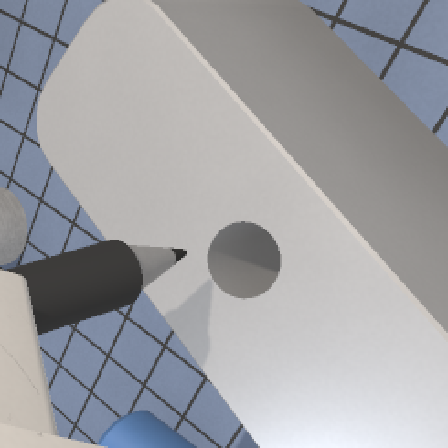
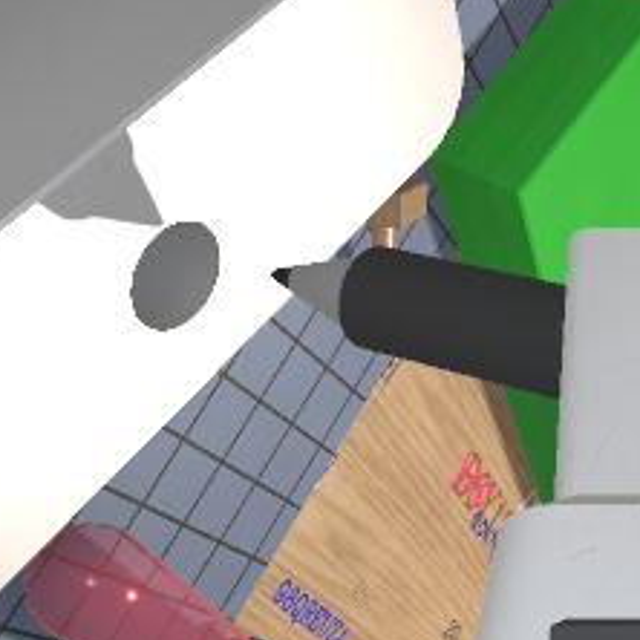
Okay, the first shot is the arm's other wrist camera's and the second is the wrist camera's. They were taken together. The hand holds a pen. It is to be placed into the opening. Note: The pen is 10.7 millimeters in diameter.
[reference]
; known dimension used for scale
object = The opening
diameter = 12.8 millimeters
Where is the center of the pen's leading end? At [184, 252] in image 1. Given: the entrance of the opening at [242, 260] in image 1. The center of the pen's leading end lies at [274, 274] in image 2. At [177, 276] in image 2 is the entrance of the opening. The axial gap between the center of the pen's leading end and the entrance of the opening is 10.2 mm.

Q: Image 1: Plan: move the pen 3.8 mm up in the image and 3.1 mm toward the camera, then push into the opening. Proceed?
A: No. That move goes the wrong way. Tilt the pen's back end 11° toward the camera, pivoting on its leading end. Move the pen 3.8 mm down in the image and 3.1 mm toward the camera. Then push it straight in.
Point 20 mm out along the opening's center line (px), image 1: [168, 281]
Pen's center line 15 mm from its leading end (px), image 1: [111, 274]
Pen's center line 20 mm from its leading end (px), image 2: [422, 309]
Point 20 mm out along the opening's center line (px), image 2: [321, 344]
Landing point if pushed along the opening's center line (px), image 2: [203, 241]
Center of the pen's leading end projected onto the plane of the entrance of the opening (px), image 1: [220, 243]
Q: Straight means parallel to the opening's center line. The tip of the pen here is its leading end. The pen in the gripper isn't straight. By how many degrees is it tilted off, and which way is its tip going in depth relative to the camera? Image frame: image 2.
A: 8°, tip away from the camera
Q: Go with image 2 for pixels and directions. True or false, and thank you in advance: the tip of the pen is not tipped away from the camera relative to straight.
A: False
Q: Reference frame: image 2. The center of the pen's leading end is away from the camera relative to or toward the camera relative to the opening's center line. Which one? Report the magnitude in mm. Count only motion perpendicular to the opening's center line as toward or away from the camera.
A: 1.4 mm away
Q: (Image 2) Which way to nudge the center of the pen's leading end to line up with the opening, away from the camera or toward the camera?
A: Toward
